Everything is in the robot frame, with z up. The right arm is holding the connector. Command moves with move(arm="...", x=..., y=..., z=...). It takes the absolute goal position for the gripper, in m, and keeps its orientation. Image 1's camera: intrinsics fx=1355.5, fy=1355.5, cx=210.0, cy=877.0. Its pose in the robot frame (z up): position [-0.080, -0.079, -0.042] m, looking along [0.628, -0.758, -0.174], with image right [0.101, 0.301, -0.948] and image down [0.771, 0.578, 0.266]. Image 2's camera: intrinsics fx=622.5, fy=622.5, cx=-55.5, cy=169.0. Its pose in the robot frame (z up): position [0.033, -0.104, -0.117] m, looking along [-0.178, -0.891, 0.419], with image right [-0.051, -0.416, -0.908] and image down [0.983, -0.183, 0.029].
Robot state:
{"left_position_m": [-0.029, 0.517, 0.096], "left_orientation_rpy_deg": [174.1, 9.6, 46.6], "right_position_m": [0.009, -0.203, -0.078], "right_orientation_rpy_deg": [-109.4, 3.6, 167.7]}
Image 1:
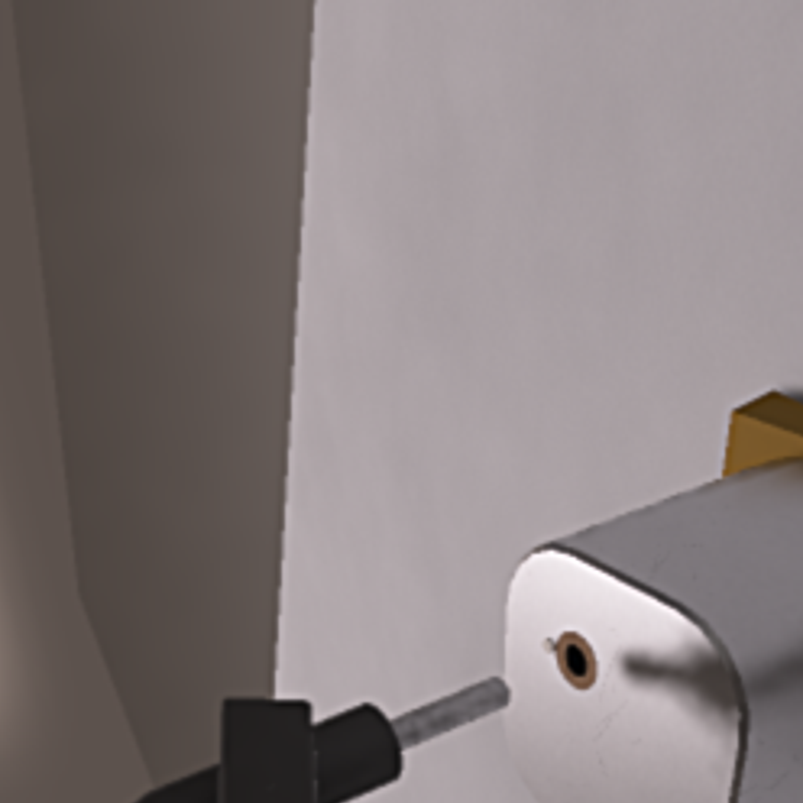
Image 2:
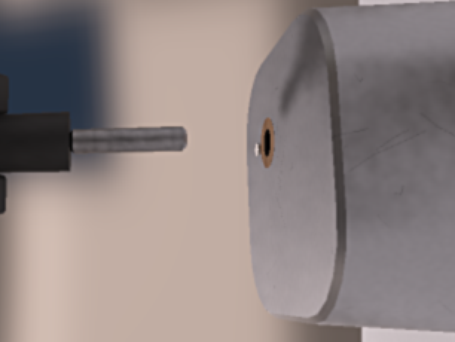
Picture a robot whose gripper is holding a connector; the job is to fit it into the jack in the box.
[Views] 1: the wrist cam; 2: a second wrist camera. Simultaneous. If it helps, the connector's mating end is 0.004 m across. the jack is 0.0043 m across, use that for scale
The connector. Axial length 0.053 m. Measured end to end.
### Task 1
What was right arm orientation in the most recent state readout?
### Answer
[-109.4, 3.6, 167.7]
